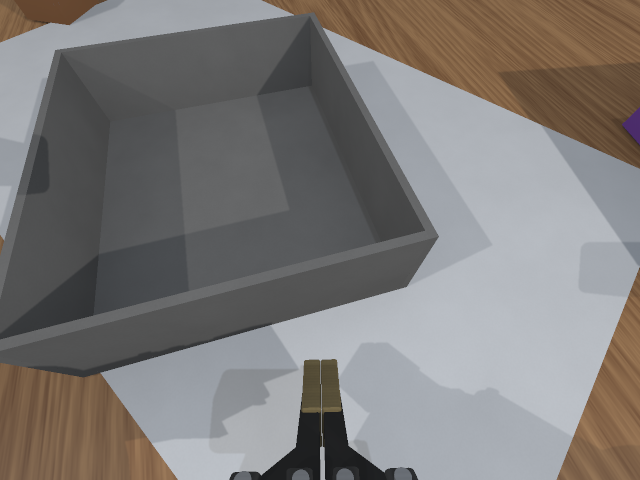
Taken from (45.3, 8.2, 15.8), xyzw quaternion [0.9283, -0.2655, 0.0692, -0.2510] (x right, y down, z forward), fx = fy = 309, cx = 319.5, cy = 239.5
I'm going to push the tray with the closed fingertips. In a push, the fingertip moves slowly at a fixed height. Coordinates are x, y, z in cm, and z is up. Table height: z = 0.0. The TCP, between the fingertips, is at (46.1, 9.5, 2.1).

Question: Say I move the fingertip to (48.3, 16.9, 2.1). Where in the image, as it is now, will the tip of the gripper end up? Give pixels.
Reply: (283, 224)

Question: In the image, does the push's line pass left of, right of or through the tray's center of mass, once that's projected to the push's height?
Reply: Right of it

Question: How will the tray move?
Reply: It slides, and turns counterclockwise by about 5° (seen from above).
